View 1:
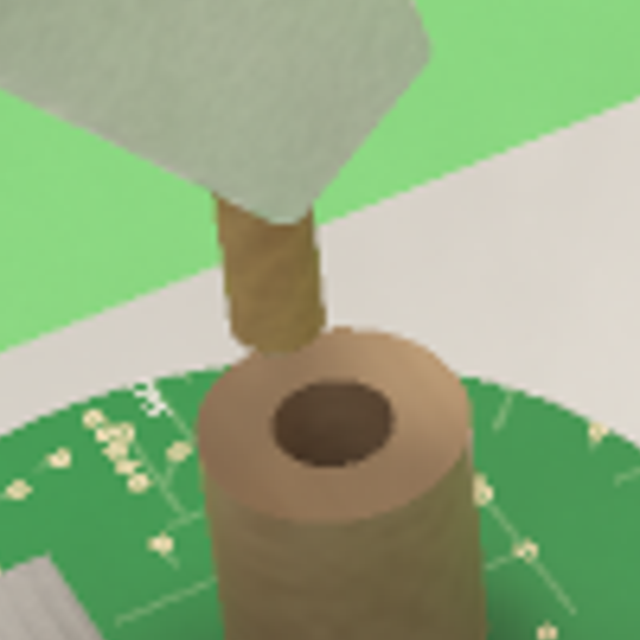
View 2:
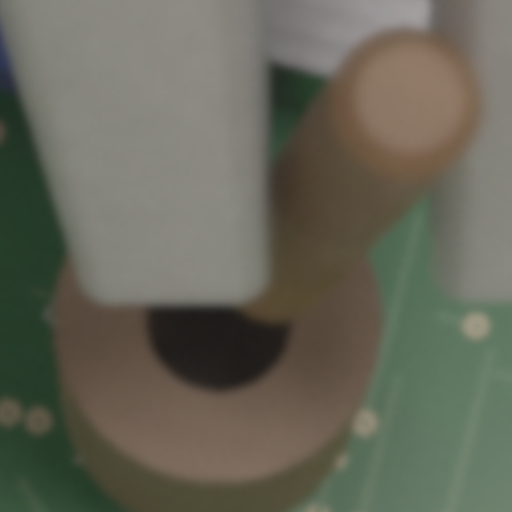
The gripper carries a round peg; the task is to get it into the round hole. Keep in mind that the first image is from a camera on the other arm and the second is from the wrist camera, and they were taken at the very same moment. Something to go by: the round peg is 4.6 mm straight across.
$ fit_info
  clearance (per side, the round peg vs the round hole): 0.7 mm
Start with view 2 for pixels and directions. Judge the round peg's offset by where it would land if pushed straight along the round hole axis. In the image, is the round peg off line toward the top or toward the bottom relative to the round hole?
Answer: Toward the top
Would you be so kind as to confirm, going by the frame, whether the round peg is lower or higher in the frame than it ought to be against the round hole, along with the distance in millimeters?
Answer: Higher, 1.1 mm
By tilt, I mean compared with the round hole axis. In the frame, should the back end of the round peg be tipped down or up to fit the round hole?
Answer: up
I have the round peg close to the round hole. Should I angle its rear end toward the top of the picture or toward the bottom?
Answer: Top
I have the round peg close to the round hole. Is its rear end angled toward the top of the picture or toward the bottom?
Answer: Bottom
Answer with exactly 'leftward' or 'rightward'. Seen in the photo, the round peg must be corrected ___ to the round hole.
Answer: leftward
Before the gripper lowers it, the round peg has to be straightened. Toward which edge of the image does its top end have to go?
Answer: Left
